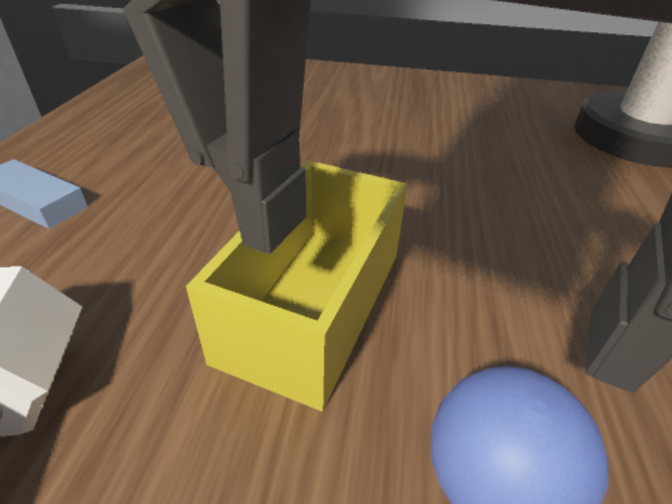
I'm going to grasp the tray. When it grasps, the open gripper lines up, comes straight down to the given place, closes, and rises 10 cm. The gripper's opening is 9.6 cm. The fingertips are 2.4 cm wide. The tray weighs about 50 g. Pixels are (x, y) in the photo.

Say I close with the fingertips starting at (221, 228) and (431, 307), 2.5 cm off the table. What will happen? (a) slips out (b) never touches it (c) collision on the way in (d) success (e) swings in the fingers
d
